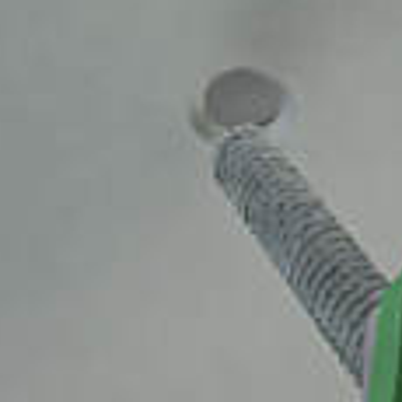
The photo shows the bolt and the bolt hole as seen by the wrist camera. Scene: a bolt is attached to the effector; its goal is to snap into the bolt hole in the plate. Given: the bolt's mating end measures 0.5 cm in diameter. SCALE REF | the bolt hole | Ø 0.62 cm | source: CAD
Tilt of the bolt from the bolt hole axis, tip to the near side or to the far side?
Far side

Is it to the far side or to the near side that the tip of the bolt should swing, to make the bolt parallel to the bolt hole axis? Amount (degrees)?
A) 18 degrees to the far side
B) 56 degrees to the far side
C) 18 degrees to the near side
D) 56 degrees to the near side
C

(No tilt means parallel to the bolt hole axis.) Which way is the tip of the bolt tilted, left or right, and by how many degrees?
Left, 28 degrees

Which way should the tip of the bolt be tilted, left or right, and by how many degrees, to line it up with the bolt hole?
Right, 28 degrees

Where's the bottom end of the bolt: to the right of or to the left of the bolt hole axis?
Right

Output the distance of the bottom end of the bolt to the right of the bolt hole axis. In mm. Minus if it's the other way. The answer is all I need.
1

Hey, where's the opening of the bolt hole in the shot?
(240,109)

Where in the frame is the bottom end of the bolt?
(240,154)

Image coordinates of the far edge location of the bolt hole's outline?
(234,140)

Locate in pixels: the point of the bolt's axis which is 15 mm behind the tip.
(328,272)

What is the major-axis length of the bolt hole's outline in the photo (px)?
79 px

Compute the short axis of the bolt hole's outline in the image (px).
62 px

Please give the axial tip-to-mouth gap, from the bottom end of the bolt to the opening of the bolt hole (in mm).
4 mm

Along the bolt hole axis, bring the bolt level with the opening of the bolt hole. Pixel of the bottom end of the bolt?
(248,110)

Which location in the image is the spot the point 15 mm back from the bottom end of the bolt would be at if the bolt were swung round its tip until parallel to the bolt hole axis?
(203,335)
